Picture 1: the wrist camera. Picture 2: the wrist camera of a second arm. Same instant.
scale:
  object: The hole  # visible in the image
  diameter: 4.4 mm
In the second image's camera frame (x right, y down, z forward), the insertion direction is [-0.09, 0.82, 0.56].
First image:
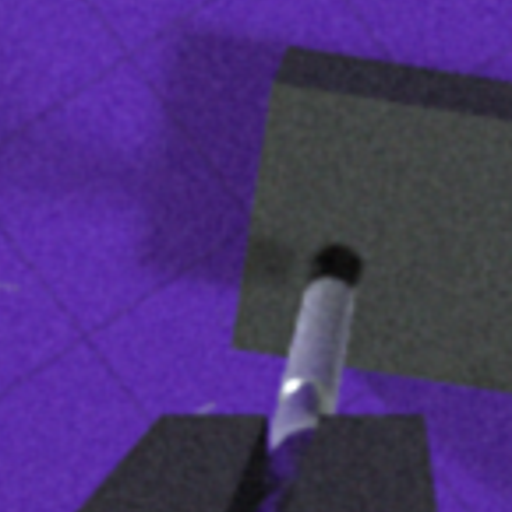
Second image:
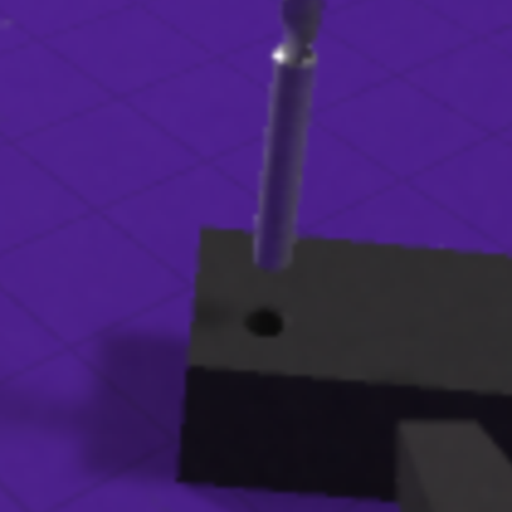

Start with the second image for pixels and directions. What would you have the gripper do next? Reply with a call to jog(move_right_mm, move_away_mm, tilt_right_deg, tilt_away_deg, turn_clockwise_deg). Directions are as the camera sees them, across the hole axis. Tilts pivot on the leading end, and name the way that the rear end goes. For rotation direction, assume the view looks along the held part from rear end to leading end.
jog(0.1, 0.1, 0, 0, 0)
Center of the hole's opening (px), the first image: (336, 272)
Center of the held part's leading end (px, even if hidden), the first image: (329, 300)
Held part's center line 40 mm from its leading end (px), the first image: (290, 483)
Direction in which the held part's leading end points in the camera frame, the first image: [0.00, -0.18, 0.98]
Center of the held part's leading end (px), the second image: (271, 261)
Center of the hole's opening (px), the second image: (265, 320)
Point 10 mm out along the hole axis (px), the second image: (274, 245)
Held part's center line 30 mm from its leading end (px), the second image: (301, 10)
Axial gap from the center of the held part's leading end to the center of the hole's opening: 0.0080 m
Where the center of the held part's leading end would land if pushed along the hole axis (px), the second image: (264, 320)
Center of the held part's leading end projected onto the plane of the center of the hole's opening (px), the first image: (334, 272)

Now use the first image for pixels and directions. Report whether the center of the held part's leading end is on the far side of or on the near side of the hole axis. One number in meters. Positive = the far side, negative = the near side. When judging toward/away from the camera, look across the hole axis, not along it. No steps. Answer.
0.0001

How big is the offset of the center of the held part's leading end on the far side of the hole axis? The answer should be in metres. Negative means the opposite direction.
0.0001
